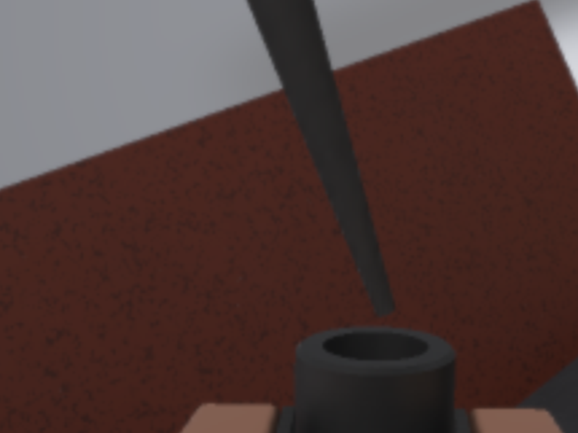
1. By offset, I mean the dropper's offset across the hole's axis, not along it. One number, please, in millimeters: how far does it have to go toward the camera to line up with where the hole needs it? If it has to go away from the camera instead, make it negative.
-3.8 mm

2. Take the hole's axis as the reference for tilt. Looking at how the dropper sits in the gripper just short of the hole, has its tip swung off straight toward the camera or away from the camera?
Its tip has swung 9° away from the camera.

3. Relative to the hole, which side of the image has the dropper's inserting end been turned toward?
Right

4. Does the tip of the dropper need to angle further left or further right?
Further left

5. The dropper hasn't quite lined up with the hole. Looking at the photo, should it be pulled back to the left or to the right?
It should be pulled back to the left.

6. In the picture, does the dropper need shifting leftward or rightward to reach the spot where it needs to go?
It needs shifting leftward.

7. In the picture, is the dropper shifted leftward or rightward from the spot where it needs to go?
It's shifted rightward.
